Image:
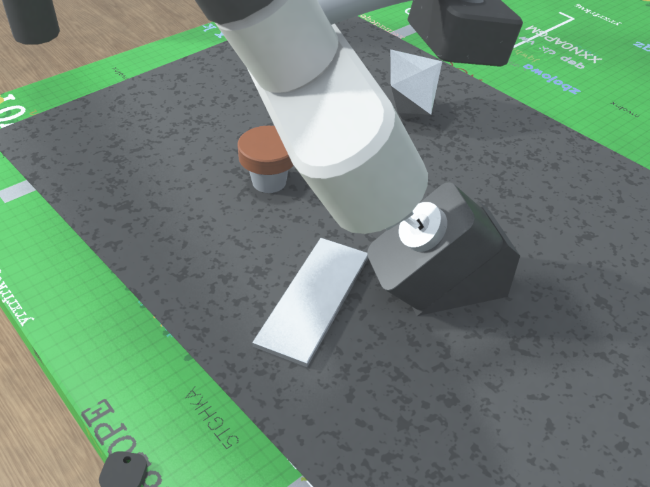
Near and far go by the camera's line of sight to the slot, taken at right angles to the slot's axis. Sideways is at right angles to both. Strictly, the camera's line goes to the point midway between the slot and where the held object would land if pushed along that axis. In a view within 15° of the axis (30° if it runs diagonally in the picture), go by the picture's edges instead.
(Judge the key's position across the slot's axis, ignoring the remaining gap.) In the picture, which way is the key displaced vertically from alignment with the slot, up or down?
Down

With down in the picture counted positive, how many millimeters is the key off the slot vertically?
1 mm
